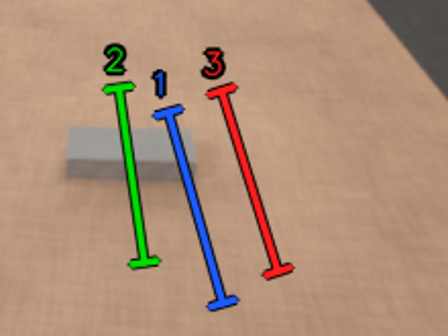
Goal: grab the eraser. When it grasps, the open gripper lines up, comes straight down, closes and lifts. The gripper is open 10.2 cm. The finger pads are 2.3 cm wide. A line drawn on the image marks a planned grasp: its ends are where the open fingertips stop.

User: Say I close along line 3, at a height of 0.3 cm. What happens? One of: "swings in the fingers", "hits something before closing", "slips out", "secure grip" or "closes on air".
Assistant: closes on air
